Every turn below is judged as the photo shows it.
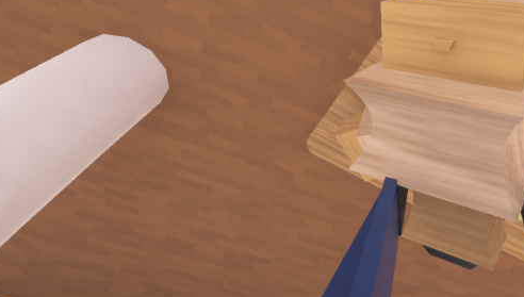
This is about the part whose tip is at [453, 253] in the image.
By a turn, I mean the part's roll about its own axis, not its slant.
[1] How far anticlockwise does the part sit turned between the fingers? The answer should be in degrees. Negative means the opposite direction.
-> -25
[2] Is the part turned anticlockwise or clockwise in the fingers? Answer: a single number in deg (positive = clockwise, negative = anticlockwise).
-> 25
